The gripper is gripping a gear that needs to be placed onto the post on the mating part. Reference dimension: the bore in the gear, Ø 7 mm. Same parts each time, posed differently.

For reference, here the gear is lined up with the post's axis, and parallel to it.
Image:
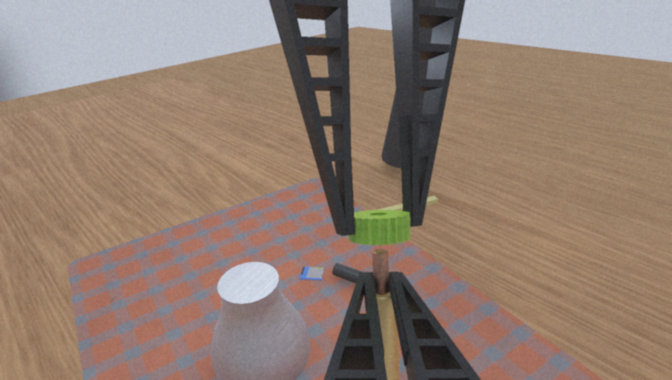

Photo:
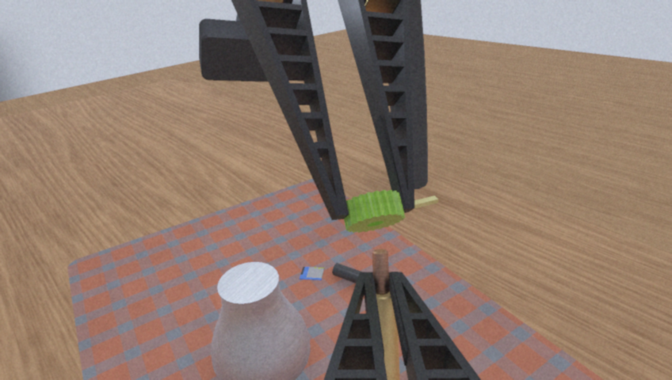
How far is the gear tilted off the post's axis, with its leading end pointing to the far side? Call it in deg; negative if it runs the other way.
-23
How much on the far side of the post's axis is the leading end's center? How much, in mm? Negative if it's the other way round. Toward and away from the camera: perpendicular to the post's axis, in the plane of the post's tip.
3.2
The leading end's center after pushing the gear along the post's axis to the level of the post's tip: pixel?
(376, 248)

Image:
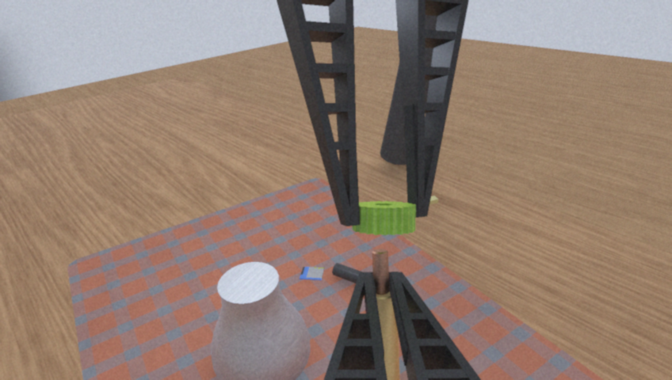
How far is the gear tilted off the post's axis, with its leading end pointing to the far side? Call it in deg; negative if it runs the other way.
-1
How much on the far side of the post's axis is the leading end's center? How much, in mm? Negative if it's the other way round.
-2.7
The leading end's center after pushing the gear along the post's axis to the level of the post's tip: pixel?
(384, 252)

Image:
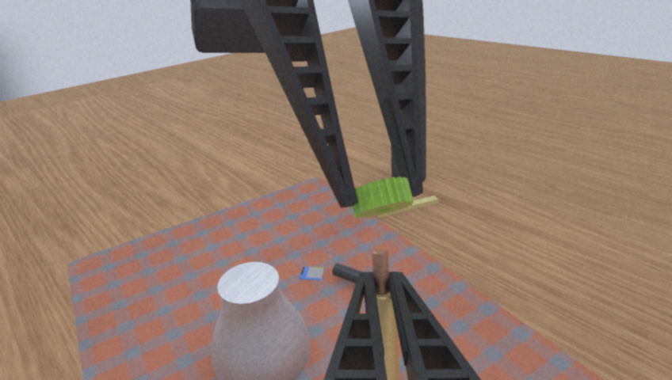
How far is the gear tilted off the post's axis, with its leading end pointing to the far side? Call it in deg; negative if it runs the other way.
-17
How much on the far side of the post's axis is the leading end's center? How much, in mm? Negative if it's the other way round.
3.7
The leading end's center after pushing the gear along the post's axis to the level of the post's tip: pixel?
(385, 248)
